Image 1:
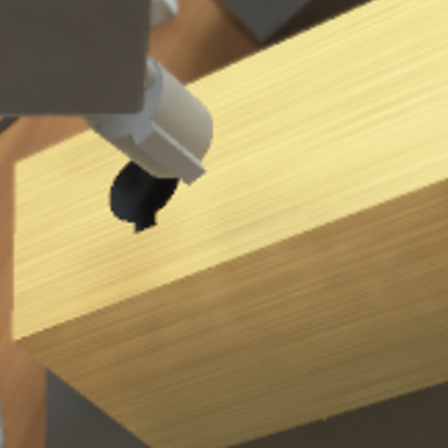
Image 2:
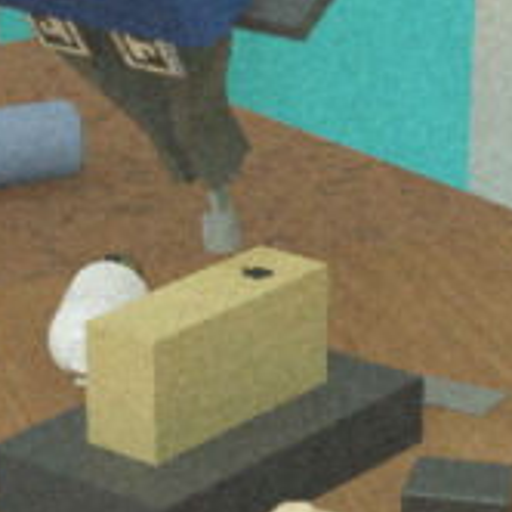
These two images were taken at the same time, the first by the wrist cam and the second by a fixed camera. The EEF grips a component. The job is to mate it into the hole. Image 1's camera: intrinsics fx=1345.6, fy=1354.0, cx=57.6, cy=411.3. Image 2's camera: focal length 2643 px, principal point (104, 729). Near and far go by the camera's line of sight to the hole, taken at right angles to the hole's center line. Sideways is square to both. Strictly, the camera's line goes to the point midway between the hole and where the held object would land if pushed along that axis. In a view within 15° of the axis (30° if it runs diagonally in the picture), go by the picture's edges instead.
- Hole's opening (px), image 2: (258, 272)
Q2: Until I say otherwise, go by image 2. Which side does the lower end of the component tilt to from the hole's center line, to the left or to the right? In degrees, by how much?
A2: Right, 8°
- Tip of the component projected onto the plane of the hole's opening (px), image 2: (226, 278)
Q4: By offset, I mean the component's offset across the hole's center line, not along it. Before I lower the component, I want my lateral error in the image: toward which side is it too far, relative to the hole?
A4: The left.
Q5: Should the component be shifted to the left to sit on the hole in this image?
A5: No
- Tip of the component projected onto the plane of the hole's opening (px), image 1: (217, 185)
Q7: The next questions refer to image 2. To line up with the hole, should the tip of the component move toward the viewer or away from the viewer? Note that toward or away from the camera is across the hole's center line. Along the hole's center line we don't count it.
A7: Away
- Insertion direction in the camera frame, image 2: [0.03, 0.87, 0.50]
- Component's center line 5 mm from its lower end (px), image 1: (149, 116)
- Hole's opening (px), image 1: (143, 185)
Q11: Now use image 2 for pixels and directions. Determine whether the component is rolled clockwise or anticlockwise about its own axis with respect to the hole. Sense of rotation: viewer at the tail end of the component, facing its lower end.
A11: Anticlockwise
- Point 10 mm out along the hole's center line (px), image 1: (89, 129)
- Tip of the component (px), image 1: (177, 139)
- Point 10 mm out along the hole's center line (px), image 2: (257, 235)
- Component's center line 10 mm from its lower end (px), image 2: (220, 210)
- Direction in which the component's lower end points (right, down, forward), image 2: [0.16, 0.91, 0.38]
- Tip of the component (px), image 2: (226, 249)
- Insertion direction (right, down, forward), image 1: [0.56, 0.41, 0.72]
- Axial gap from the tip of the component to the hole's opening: 7.9 mm
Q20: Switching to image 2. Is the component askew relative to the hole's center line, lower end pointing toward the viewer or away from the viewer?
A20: Toward
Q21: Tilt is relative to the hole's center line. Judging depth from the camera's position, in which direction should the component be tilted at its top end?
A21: Toward the camera's position
